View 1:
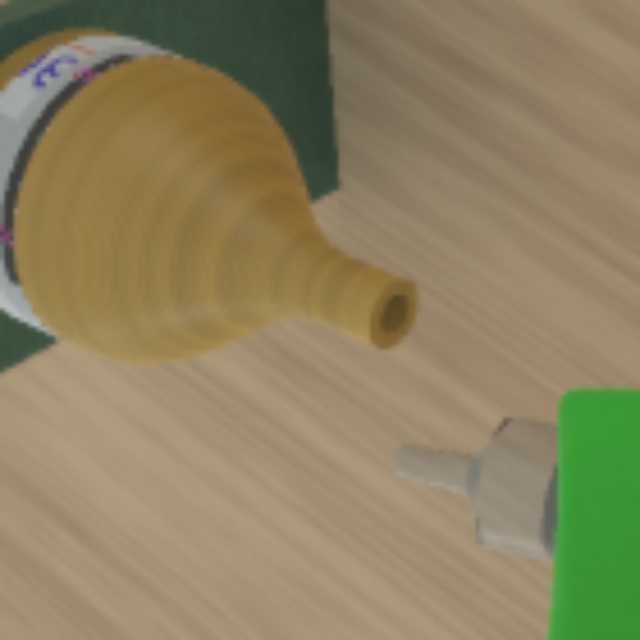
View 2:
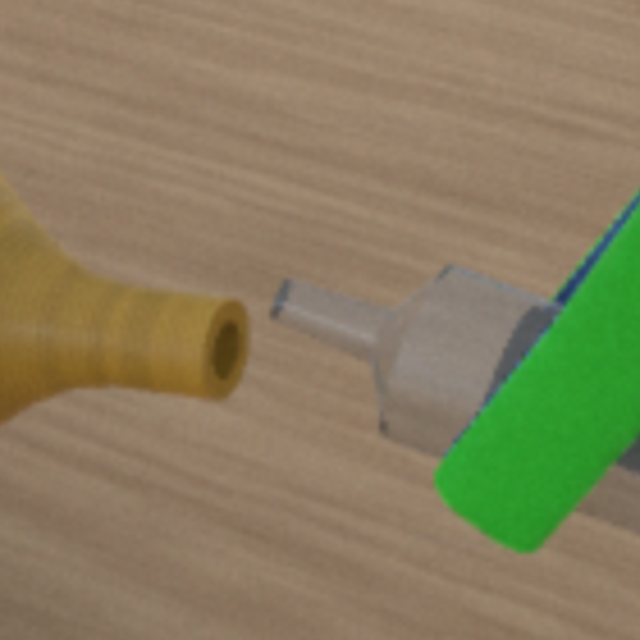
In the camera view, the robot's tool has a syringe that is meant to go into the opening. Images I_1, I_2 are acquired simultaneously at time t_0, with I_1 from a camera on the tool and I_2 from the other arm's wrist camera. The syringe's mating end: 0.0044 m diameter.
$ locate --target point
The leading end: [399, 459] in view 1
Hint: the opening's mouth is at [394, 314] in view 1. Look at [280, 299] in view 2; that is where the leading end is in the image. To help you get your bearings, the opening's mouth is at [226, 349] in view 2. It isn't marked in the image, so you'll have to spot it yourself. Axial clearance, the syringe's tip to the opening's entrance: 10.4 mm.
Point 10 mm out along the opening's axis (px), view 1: [464, 343]
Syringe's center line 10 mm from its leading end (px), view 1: [486, 478]
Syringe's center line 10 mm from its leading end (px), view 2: [401, 344]
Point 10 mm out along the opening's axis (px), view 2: [339, 364]
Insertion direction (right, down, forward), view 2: [-0.97, -0.10, 0.22]
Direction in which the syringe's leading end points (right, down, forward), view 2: [-0.94, -0.34, 0.07]
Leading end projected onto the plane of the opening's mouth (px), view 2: [157, 283]
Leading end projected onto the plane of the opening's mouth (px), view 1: [328, 424]

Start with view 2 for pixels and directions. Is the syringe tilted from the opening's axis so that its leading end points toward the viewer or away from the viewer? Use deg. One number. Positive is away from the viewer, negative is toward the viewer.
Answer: -10

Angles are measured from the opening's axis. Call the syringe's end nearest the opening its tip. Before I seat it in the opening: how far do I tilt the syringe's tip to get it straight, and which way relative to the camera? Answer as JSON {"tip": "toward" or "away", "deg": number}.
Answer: {"tip": "away", "deg": 10}

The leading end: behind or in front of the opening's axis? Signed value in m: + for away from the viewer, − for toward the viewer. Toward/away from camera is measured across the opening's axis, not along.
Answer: -0.0138

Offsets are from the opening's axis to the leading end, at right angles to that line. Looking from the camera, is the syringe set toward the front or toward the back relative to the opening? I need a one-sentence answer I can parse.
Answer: It is set toward the front.

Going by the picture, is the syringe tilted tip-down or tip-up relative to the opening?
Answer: tip-up

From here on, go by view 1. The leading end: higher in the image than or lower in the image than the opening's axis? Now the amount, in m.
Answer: Lower, 0.0143 m

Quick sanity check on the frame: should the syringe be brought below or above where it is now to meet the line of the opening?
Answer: Above
